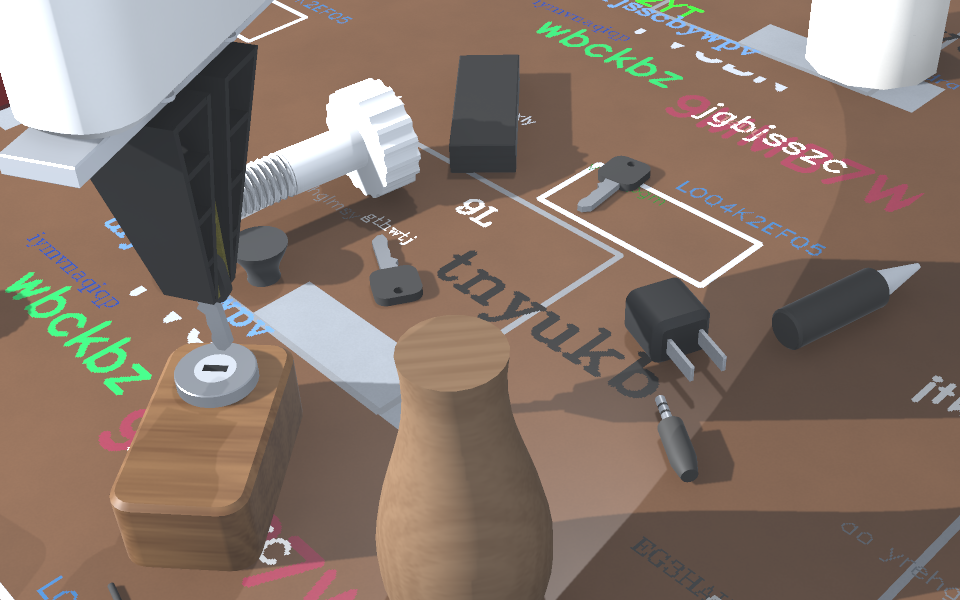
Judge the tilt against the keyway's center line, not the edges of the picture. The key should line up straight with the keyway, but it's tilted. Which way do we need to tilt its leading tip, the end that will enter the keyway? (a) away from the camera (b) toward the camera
b

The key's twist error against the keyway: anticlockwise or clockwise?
The twist error is clockwise.

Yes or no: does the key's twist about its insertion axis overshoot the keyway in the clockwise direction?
Yes

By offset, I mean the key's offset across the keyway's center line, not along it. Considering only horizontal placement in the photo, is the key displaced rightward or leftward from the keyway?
It's displaced rightward.

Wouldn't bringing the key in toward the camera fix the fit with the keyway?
No

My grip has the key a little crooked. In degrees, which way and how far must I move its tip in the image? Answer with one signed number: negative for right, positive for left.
5°

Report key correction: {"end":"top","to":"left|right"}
{"end":"top","to":"right"}

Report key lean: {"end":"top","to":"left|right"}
{"end":"top","to":"left"}
